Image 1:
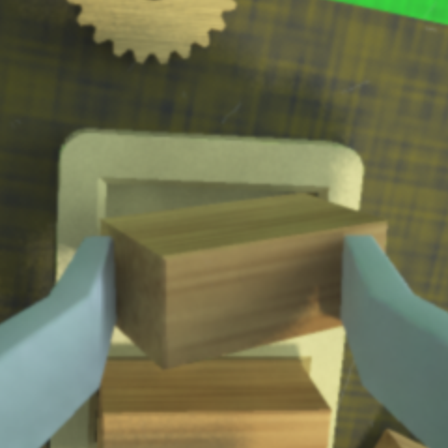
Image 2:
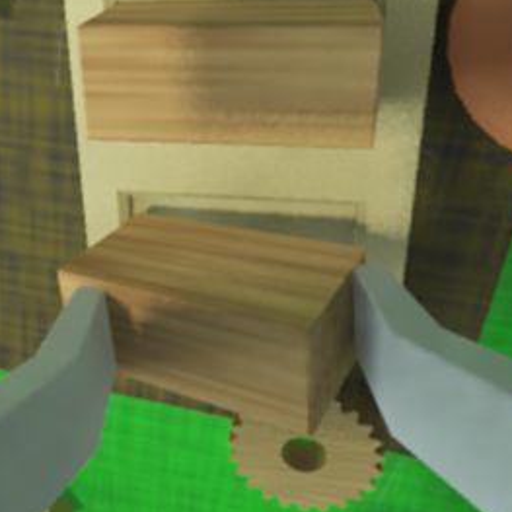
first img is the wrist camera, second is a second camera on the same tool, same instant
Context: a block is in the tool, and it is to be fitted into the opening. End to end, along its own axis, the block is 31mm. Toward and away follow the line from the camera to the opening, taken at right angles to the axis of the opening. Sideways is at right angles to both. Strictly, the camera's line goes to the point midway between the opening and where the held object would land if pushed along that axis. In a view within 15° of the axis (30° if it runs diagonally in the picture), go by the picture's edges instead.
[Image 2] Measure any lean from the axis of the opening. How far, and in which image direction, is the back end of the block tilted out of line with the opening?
20° to the left

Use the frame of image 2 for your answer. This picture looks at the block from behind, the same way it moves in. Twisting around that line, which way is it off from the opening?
Counterclockwise.

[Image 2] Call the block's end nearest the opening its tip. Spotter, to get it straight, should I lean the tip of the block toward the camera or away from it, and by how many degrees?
Away from the camera, 4°

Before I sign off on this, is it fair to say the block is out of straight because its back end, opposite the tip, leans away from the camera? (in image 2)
Yes
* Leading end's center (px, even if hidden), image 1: (208, 249)
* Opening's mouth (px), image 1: (213, 234)
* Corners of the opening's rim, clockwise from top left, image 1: (106, 185), (321, 194), (312, 280), (102, 276)
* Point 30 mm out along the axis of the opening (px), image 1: (237, 270)
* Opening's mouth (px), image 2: (236, 246)
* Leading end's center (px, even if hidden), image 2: (245, 271)
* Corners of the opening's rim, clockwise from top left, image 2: (125, 197), (358, 209), (350, 296), (130, 278)
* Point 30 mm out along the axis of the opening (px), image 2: (220, 318)
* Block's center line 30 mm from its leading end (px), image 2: (175, 345)
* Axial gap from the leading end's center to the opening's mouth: 12.3 mm
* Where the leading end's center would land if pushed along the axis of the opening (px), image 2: (250, 245)
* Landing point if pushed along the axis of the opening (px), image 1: (200, 236)
